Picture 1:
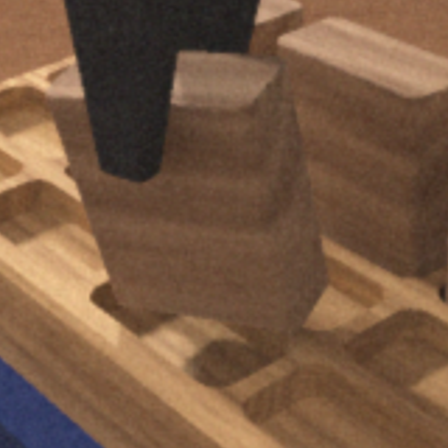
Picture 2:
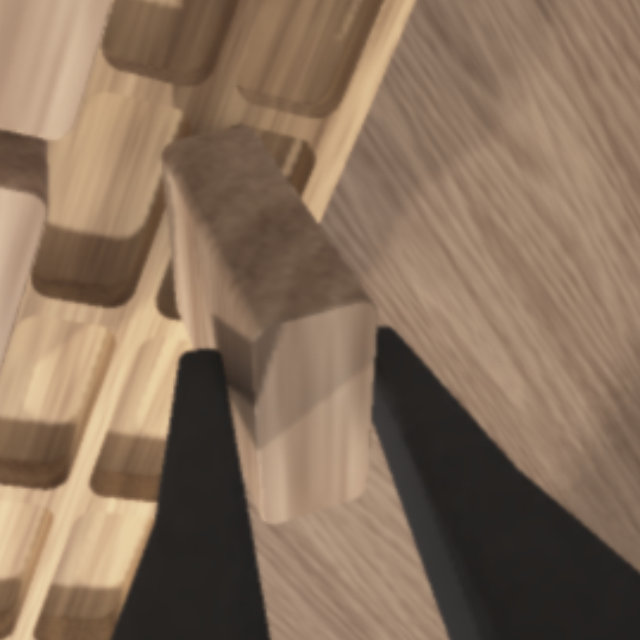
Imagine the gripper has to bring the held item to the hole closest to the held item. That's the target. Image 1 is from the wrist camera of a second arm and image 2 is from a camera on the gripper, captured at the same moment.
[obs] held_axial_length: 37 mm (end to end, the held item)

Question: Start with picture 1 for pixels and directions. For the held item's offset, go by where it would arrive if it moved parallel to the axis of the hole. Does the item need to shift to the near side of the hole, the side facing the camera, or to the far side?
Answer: near
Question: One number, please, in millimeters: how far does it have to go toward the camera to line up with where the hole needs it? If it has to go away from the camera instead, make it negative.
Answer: +1 mm
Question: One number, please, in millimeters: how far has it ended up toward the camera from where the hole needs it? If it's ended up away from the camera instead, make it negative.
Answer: -1 mm
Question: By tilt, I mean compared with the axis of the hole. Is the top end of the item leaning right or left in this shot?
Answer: Left.
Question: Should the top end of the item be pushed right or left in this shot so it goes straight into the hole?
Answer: Right.
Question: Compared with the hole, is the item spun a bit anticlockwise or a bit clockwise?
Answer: anticlockwise
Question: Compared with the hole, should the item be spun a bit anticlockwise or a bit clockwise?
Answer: clockwise
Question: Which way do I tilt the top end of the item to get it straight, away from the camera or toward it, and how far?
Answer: Away from the camera, 3 degrees
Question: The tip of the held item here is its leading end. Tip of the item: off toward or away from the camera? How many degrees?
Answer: Away, 3°
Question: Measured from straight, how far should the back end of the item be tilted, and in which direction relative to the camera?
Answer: 3°, away from the camera
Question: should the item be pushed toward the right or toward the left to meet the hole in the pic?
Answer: toward the left
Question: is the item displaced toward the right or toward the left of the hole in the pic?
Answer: toward the right
